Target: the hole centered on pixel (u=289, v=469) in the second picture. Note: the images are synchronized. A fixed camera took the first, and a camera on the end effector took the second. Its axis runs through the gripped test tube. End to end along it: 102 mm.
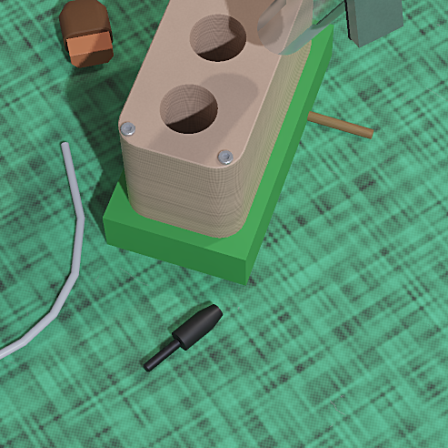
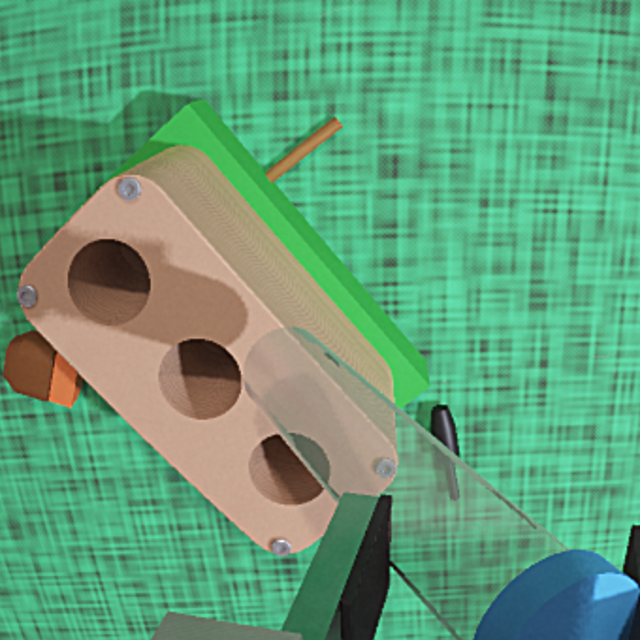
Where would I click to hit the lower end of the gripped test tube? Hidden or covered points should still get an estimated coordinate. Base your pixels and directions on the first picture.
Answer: [281, 30]
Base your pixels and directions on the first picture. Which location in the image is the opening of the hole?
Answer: [188, 108]
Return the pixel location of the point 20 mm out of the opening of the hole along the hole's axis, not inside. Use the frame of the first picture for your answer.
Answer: [186, 80]
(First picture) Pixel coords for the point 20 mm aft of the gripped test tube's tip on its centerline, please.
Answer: [295, 18]
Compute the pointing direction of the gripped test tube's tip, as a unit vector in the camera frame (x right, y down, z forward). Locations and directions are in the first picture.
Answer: [-0.24, 0.09, 0.97]
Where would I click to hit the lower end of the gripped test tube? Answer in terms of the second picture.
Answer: [283, 368]
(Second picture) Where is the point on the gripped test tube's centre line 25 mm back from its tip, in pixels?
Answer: [326, 412]
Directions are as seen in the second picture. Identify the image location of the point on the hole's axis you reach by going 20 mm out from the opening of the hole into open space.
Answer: [282, 509]
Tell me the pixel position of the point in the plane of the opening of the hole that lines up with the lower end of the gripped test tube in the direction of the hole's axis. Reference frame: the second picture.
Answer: [294, 328]
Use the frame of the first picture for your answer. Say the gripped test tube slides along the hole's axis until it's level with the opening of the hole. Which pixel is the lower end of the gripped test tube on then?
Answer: [281, 68]
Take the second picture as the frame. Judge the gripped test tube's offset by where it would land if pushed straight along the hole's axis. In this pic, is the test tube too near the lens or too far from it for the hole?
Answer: Too near
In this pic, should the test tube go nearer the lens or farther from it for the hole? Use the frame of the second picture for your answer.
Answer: Farther
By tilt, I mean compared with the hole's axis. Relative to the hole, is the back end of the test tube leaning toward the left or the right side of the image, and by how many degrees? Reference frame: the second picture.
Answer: Toward the right side, 24 degrees
